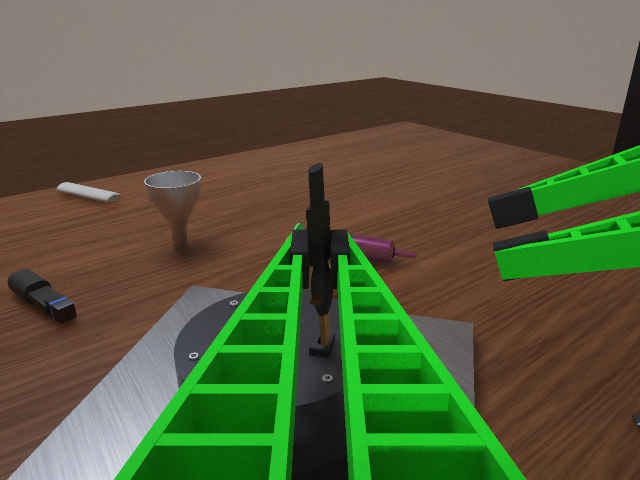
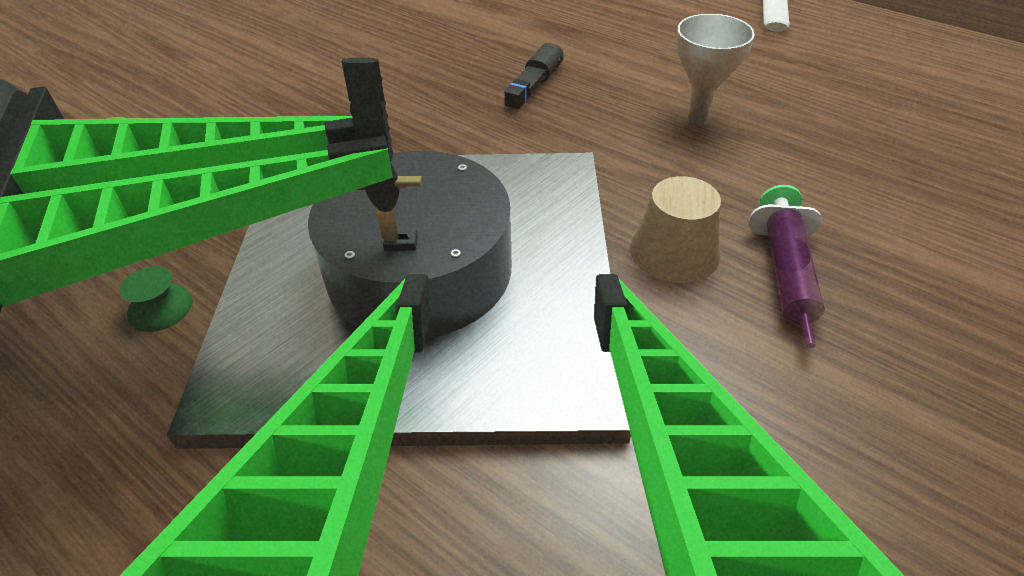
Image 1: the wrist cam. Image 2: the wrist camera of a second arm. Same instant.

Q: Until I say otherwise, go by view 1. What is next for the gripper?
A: Swing the held fitting's tail end 3° right, pivoting on its tip. Move the held fitting 1.2 mm left and 3.6 mm away from the camera. Then push it straight in.
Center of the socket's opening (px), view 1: (322, 339)
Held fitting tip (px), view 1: (325, 344)
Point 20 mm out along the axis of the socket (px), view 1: (322, 298)
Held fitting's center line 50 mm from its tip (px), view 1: (319, 233)
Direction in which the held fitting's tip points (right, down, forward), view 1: [0.05, 0.91, 0.40]
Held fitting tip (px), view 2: (391, 239)
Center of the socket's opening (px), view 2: (399, 236)
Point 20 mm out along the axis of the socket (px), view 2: (392, 197)
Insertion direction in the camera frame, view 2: [0.02, 0.69, 0.73]
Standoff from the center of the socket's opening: 0.2 mm
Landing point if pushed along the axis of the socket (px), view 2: (391, 240)
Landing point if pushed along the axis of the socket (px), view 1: (325, 345)
